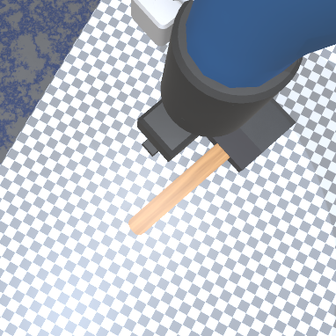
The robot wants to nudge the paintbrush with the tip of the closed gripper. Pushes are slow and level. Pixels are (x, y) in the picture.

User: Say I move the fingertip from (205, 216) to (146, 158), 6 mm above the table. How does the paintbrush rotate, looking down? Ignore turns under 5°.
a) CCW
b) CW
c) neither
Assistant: b
